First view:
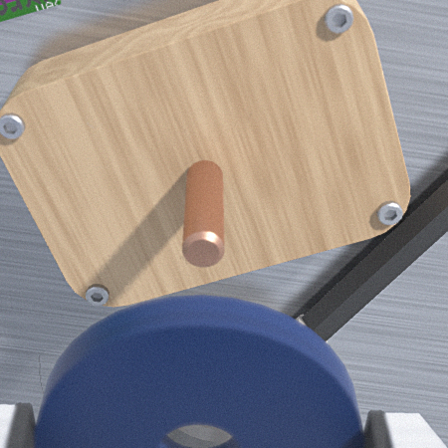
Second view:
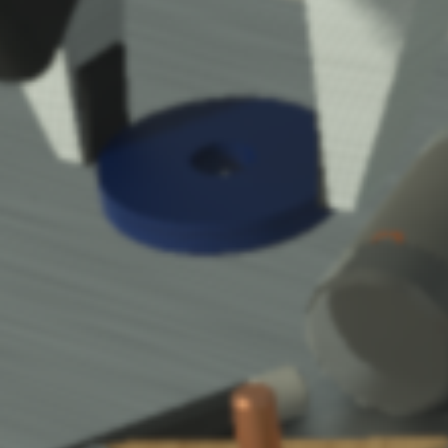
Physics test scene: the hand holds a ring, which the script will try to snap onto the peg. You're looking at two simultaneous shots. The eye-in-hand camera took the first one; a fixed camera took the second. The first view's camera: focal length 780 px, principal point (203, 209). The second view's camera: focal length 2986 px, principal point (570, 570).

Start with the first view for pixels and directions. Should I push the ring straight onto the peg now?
Yes. It's lined up and straight, so slide it straight on.
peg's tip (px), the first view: (203, 252)
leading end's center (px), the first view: (199, 419)
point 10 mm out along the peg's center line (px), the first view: (202, 286)
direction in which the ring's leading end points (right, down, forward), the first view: [0.01, -0.50, 0.86]
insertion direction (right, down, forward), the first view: [0.01, -0.50, 0.86]
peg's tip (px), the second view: (253, 391)
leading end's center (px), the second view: (225, 190)
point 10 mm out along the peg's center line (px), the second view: (247, 342)
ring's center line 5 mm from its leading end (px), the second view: (222, 163)
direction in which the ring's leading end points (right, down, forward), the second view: [0.04, 0.78, 0.62]
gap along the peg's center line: 40.1 mm
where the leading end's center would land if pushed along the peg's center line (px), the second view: (251, 393)
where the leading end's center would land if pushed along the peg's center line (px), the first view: (203, 249)
